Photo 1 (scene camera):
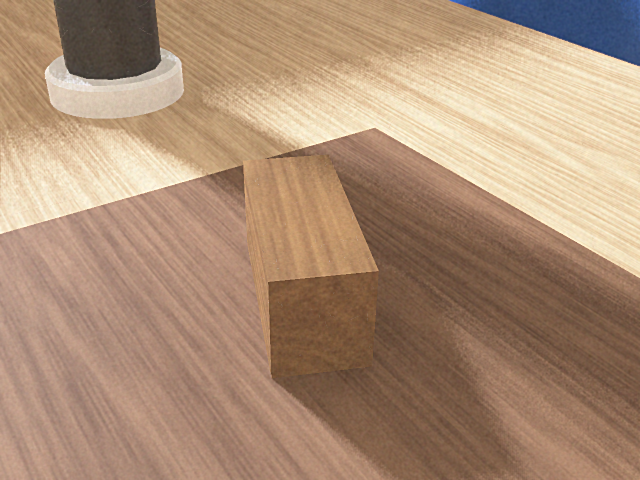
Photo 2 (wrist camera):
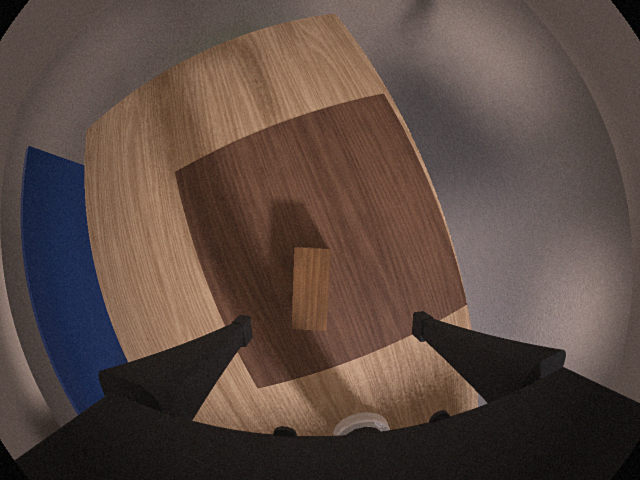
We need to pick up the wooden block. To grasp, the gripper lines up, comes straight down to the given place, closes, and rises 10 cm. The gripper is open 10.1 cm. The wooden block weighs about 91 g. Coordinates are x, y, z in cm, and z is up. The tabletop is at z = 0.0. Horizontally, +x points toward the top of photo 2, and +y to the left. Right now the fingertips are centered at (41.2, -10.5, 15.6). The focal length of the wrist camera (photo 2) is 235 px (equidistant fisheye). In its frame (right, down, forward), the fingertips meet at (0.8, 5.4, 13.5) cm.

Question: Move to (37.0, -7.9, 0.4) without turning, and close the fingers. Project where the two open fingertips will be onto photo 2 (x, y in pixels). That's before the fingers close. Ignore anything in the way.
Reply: (265, 316) and (344, 316)

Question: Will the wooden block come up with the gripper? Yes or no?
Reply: Yes
